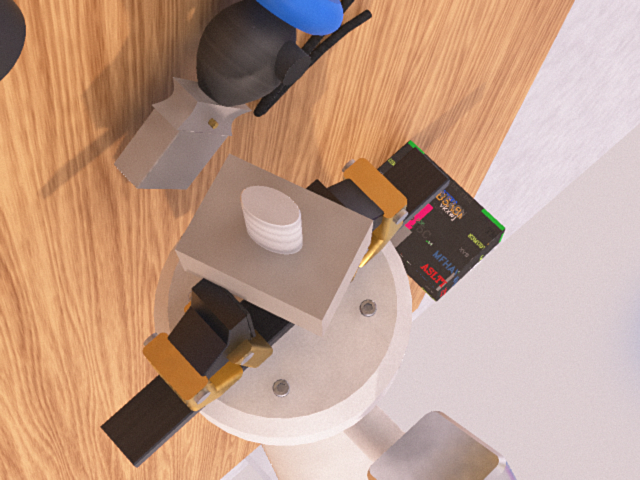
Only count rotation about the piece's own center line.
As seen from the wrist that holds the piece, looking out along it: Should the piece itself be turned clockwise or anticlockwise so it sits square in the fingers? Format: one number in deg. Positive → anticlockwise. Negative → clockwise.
20.4
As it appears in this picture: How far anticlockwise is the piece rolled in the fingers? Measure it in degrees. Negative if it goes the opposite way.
20.4
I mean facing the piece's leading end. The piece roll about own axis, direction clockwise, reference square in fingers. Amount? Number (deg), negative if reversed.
-20.4
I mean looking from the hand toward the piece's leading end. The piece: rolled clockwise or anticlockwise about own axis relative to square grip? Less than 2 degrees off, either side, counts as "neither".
clockwise
